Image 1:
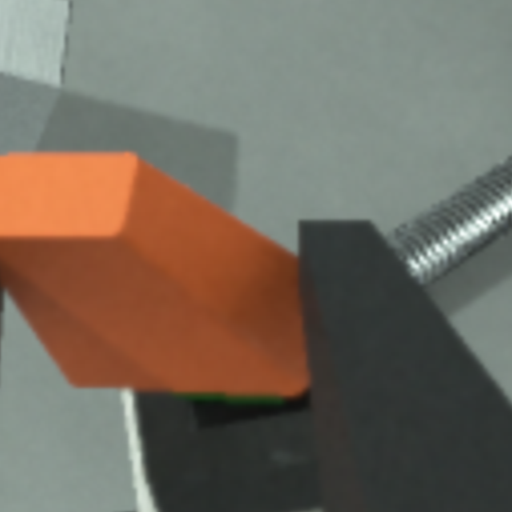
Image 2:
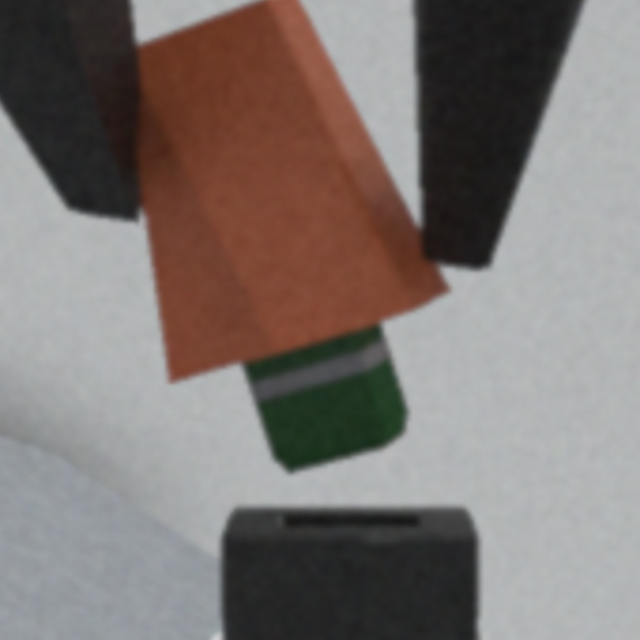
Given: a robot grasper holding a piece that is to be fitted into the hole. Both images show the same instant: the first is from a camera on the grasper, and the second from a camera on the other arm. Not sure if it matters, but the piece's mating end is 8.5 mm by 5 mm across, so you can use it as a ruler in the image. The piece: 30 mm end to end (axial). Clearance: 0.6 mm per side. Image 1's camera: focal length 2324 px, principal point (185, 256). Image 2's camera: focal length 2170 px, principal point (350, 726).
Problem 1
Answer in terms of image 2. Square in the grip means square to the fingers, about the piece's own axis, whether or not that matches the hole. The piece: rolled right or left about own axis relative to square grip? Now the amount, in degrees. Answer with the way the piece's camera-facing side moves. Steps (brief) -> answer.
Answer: Across its leading end, its midline runs from (300, 466) to (394, 441)
Square in the fingers, that would run from (297, 469) to (397, 439)
So it's rolled about 14° left
So: 14° left
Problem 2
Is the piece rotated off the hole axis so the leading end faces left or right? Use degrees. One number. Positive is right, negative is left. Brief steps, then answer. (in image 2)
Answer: Leading end at (347, 454)
20 mm back along its center line: (254, 166)
If it were straight, that would be at (347, 151)
The difference has a component of 92.9 px left
At about 15.16 px/mm, that's 92.9 / 15.16 = 6.1 mm
Its rear end leans asin(6.1 / 20) = 18° that way, so its leading end points right
So: 18
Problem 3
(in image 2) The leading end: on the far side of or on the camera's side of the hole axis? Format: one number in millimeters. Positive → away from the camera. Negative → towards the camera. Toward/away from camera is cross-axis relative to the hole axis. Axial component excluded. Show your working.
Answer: Image 2: leading end at (347, 454), hole at (350, 520)
Image 1: leading end at (243, 373), hole at (249, 382)
Let g be the gap along the axis, d the offset away from image 2's camera, and s the offset to the right in image 2
s ≈ -0.2 mm
In image 2 it looks 4.5 mm out along the axis: 0.99 g + 0.16 d = 4.5
In image 1 it looks 0.7 mm out along the axis: 0.46 g + 0.89 d - 0.04 s = 0.7
Solving: g = 4.8 mm, d = -1.7 mm
So: -1.7
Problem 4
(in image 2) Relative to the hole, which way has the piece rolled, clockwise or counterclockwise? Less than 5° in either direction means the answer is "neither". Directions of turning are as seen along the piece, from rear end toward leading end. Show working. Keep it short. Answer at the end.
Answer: Across its leading end, its midline runs from (300, 466) to (394, 441)
Matched to the hole, that would run from (297, 470) to (397, 438)
So it's rolled about 21° clockwise
So: clockwise
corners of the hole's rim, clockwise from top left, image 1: (178, 357), (307, 334), (321, 407), (190, 431)
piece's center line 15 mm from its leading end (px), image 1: (152, 289)
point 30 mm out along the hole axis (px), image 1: (199, 168)
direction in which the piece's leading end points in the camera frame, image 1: [0.42, 0.41, 0.81]
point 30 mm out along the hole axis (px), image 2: (350, 70)
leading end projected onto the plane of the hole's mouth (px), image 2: (347, 524)
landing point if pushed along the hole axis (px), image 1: (250, 402)
